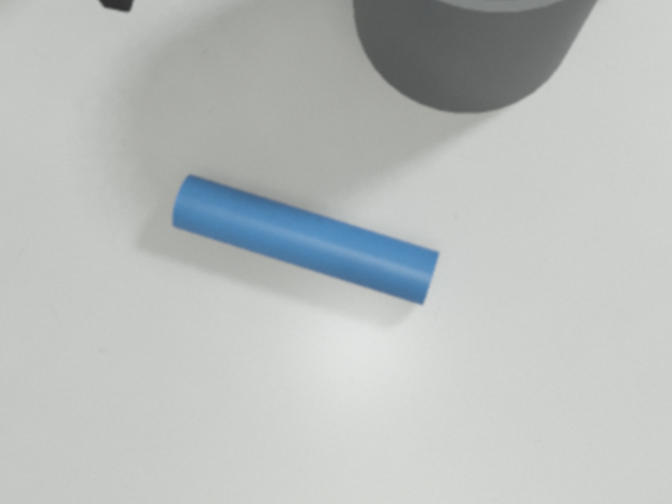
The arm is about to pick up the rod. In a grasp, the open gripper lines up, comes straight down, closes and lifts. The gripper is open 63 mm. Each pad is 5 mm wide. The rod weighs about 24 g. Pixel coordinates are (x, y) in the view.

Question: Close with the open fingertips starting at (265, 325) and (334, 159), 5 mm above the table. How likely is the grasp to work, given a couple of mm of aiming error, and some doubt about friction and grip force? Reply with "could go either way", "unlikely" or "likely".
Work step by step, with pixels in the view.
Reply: Way in: clear.
The fingers overlap it by 14 mm from their tips.
Width at the pads: 19 mm
Once gripped, the pads press on it head-on.
Weight: about 24 g
Center of mass: (306, 239), 3 mm horizontally from the middle of where it's gripped
The pads can hold that.
Answer: likely
